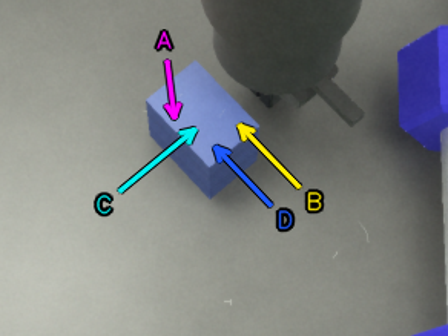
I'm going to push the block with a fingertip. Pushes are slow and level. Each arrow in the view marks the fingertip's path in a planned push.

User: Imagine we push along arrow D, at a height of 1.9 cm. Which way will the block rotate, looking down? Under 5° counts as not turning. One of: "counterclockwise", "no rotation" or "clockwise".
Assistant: no rotation
